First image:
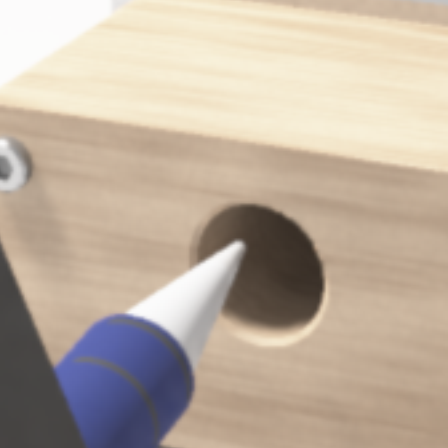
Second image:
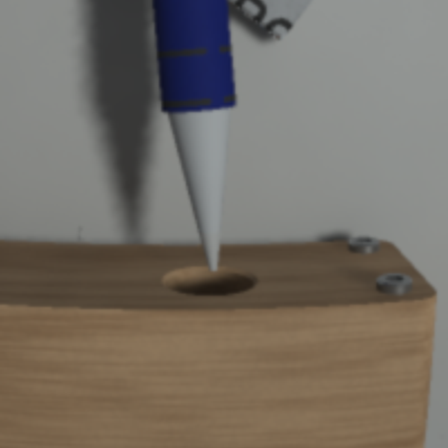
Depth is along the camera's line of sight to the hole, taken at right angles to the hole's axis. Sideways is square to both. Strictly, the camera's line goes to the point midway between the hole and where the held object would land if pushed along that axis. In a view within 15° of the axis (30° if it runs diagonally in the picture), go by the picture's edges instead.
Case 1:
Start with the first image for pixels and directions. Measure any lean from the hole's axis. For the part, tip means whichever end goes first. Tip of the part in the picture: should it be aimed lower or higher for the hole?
lower
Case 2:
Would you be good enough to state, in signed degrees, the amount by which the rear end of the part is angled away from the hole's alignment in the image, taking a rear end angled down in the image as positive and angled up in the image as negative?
+6°
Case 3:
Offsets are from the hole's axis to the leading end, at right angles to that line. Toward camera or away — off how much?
2.2 mm toward the camera.
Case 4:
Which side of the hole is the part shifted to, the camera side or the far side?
The camera side, 2.2 mm.
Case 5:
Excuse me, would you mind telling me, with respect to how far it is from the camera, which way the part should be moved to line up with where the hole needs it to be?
Farther from the camera
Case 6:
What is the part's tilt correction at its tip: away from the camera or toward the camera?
The tip needs 2° toward the camera.
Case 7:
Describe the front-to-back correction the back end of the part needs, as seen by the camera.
Leaning away from the camera
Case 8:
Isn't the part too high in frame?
Yes
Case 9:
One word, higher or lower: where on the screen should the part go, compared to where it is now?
lower
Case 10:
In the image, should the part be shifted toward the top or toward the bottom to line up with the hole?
Toward the bottom
